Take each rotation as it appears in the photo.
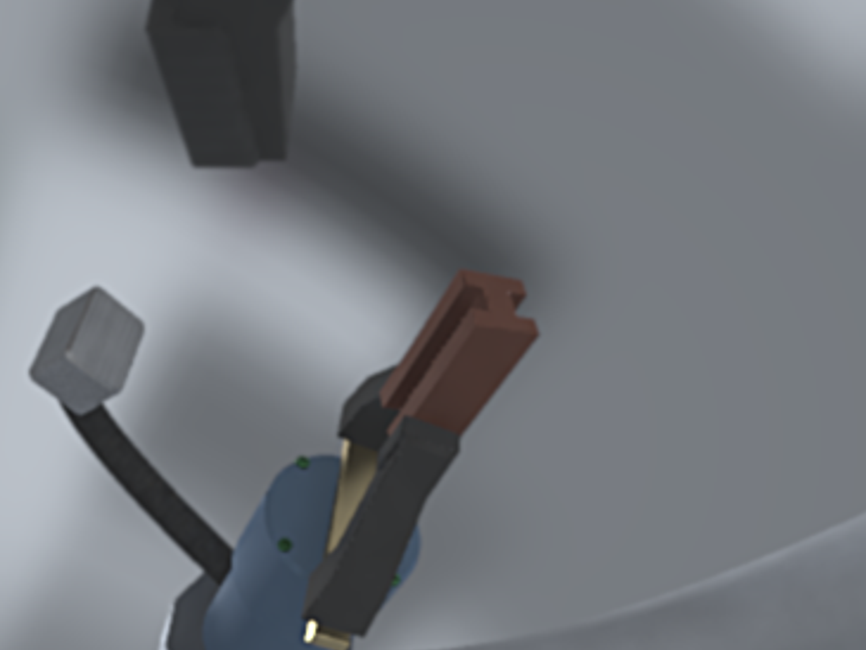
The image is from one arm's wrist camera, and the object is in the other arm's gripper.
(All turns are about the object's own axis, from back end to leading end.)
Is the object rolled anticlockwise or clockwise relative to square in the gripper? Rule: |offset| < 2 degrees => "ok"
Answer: Anticlockwise
